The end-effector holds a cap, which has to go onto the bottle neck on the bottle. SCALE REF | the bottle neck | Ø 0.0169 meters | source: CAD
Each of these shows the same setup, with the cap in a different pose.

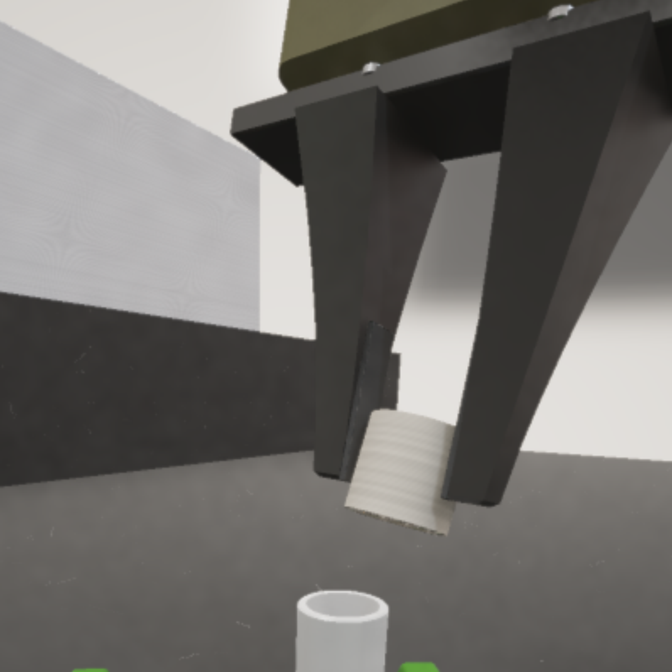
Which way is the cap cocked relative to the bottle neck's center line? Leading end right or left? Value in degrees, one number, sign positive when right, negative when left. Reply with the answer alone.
-13

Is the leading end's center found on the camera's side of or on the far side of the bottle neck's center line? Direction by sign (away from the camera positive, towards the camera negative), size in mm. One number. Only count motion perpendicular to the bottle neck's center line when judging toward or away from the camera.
16

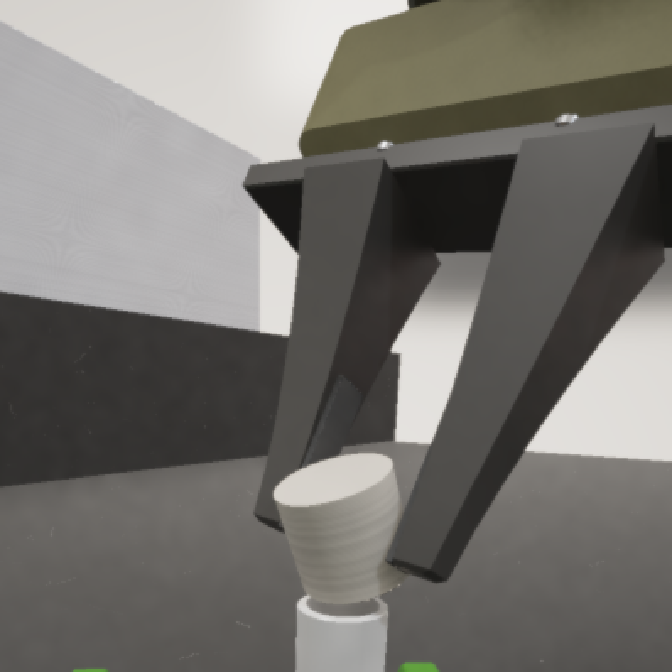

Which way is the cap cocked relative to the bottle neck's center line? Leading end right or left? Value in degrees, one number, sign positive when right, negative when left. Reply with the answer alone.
16

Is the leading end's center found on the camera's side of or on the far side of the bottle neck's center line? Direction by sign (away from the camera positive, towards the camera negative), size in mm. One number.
4

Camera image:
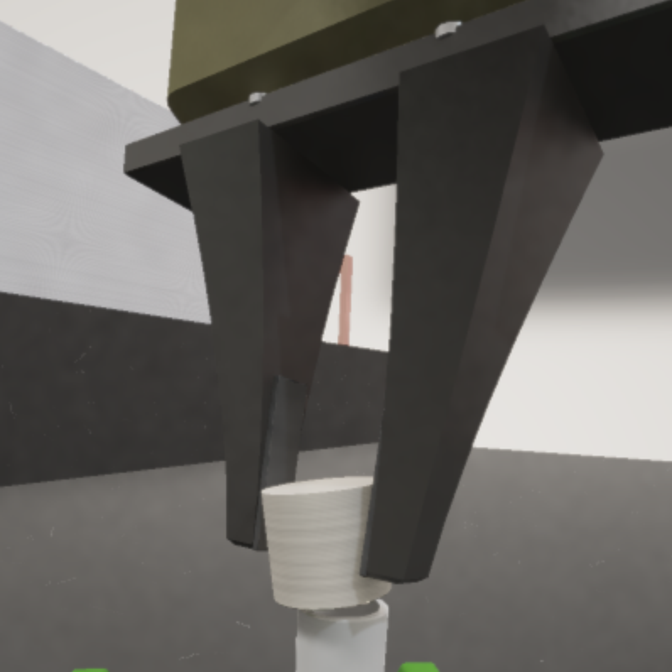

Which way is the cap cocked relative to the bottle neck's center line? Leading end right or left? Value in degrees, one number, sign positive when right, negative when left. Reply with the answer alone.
8

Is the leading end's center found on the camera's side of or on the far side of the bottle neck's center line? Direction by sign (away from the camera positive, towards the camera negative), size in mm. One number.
-1

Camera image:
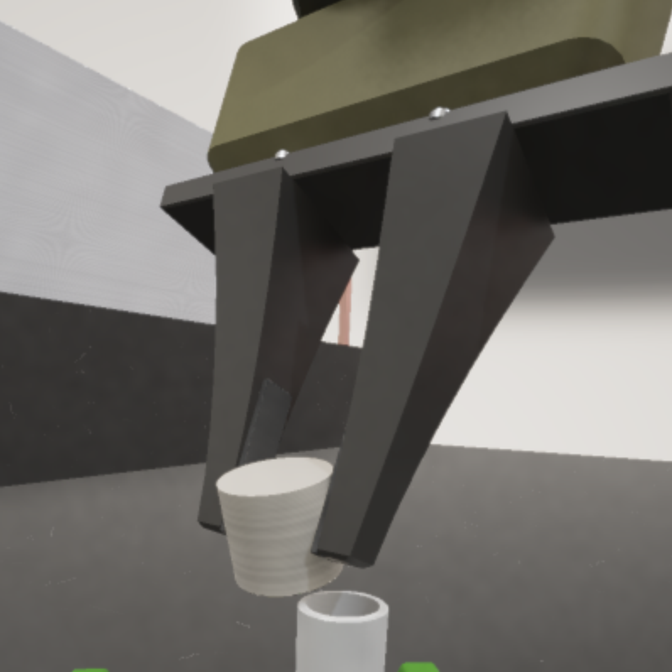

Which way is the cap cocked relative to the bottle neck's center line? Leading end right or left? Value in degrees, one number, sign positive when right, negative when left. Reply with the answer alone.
8

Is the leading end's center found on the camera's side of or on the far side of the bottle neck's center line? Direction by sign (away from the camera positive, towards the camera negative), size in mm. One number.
9
